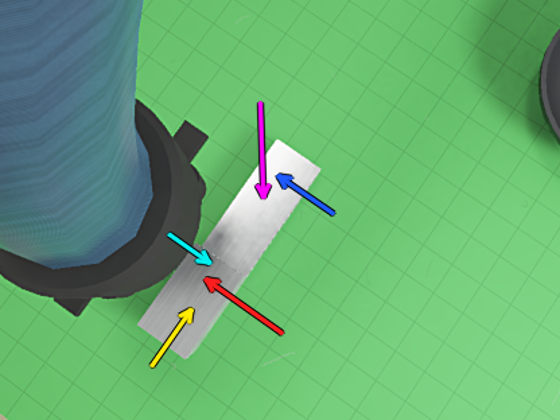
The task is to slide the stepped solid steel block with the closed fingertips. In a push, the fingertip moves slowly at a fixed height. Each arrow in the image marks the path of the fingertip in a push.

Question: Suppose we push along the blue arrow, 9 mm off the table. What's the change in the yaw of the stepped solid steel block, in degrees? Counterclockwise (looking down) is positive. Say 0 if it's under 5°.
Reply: 16
